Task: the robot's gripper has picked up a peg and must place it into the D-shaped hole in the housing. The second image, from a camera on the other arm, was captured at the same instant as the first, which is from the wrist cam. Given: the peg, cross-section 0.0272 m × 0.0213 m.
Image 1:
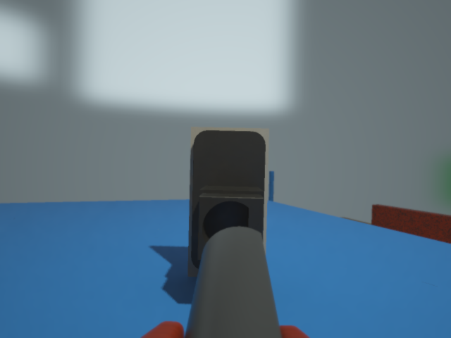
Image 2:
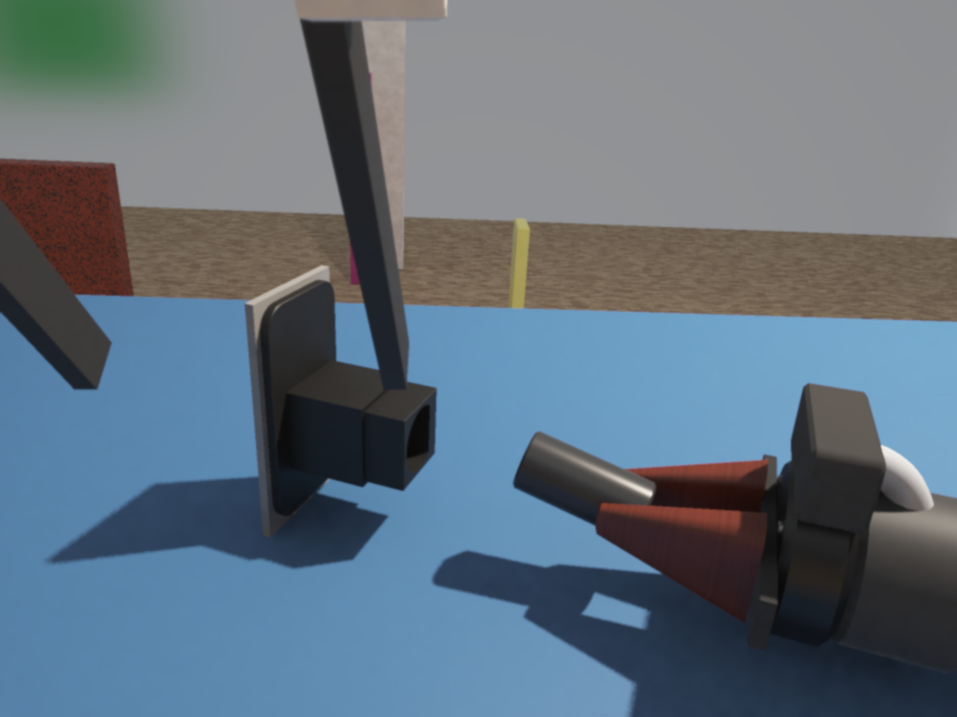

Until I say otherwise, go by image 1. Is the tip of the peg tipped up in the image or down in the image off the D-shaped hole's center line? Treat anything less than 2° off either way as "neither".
up

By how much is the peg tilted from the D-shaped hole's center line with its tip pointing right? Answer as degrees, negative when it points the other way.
0
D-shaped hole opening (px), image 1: [230, 229]
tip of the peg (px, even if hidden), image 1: [238, 258]
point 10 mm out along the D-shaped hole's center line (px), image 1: [230, 233]
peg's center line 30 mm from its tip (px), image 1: [240, 321]
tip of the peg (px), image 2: [524, 458]
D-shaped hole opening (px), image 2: [420, 438]
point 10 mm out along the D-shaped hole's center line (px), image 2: [441, 443]
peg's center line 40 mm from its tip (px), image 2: [610, 497]
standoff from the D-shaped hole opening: 47.9 mm
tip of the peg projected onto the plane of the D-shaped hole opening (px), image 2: [423, 434]
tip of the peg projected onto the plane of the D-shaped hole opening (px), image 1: [236, 229]

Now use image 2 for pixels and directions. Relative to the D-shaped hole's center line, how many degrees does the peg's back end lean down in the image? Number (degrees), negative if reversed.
12
